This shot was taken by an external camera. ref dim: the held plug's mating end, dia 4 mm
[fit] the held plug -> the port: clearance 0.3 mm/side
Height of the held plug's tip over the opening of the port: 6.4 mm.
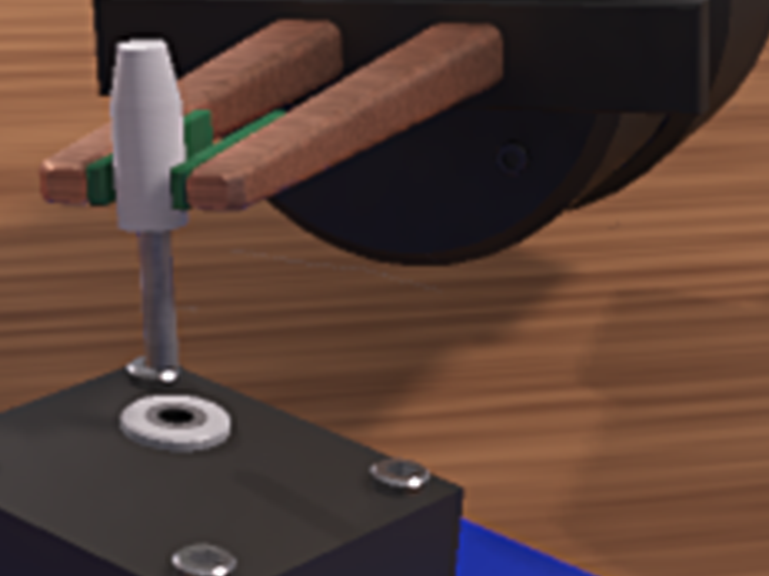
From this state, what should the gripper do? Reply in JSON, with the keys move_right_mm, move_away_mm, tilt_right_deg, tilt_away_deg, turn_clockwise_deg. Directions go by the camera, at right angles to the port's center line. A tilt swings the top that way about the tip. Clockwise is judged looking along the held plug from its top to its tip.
{"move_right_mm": 1.9, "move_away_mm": 0.6, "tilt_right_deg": 6, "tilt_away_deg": -7, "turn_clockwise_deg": 0}

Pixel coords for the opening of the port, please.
(176, 416)

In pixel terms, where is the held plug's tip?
(162, 368)

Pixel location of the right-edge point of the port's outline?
(195, 417)

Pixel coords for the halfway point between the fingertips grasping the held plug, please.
(136, 188)

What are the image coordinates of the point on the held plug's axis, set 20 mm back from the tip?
(152, 206)

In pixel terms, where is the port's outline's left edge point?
(157, 415)

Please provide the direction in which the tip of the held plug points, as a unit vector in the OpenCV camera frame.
[0.05, 0.95, 0.31]

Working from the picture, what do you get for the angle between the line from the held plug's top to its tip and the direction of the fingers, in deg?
90

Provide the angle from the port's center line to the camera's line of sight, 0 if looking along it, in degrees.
66

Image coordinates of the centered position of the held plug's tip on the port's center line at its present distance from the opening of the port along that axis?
(178, 367)

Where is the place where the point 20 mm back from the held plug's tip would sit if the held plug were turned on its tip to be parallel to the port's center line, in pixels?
(170, 212)

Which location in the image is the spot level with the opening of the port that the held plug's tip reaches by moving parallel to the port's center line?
(160, 417)
